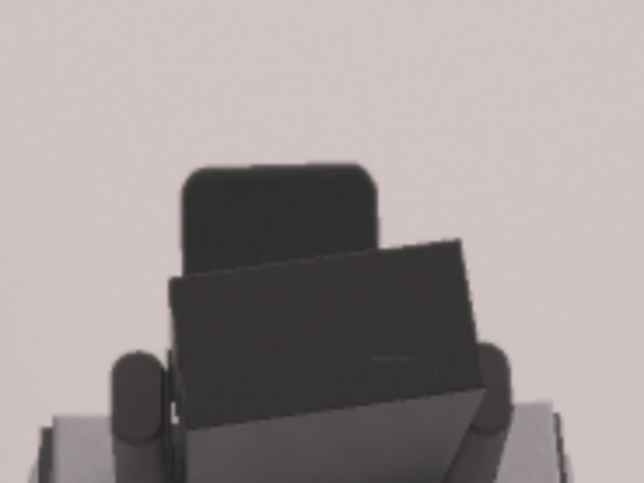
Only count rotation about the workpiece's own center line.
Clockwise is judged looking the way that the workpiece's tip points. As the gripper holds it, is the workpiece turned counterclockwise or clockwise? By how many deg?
clockwise, 6°
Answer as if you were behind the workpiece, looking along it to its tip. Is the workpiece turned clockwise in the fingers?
yes
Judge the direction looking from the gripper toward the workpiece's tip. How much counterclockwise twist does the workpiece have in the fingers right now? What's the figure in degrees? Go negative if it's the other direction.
-6
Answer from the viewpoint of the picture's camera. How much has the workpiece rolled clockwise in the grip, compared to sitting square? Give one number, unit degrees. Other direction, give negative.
-6
